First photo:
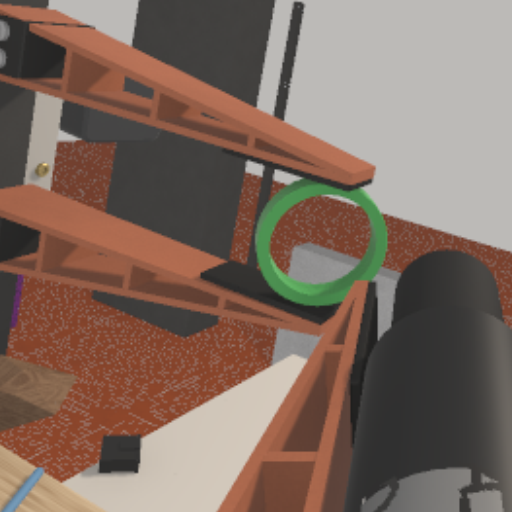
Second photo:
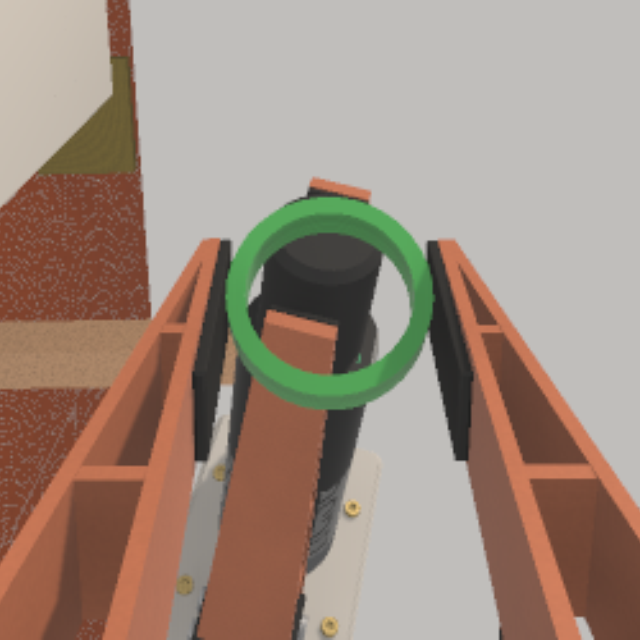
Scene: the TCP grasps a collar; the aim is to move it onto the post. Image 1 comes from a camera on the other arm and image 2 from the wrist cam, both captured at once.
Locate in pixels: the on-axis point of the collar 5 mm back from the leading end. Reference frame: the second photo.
(329, 295)

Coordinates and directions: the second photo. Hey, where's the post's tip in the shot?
(327, 231)

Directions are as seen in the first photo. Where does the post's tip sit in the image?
(446, 293)

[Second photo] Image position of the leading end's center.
(329, 307)

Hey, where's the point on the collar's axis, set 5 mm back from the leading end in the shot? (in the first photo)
(321, 239)

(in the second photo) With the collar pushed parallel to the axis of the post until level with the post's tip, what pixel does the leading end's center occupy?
(318, 364)

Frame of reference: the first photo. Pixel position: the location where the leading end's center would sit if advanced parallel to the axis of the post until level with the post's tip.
(313, 274)

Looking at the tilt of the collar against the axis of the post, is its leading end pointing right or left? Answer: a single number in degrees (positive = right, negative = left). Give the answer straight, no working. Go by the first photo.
16

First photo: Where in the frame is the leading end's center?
(324, 245)

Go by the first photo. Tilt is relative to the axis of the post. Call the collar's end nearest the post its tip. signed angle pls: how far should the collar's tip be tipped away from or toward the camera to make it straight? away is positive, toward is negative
+5°

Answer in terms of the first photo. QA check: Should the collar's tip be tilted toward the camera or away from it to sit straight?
The tip should be tilted 5° away from the camera.

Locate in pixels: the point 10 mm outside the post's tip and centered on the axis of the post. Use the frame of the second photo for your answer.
(333, 197)

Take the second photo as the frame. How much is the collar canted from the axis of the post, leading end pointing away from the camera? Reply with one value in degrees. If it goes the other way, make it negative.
16

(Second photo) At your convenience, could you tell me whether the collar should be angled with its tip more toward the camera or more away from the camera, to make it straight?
Toward
